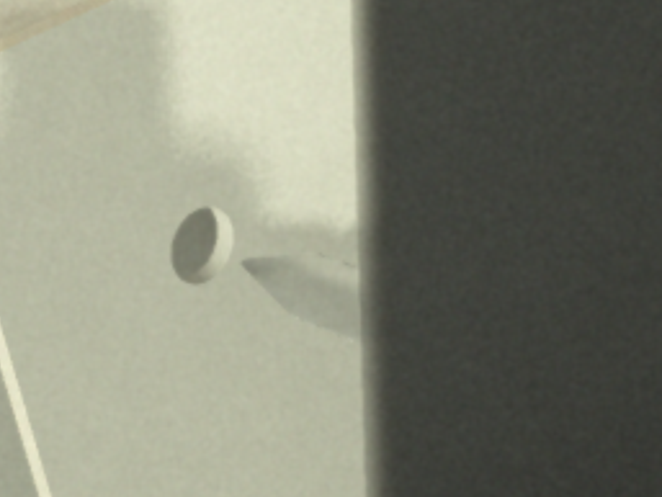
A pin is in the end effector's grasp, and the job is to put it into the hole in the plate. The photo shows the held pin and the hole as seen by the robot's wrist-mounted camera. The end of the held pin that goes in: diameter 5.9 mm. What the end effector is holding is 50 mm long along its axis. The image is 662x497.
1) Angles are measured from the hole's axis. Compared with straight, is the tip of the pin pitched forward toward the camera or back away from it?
The tip is pitched back away from the camera.
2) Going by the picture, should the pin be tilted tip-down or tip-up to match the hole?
tip-up
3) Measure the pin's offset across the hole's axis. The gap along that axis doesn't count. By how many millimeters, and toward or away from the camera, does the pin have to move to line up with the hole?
1 mm toward the camera.
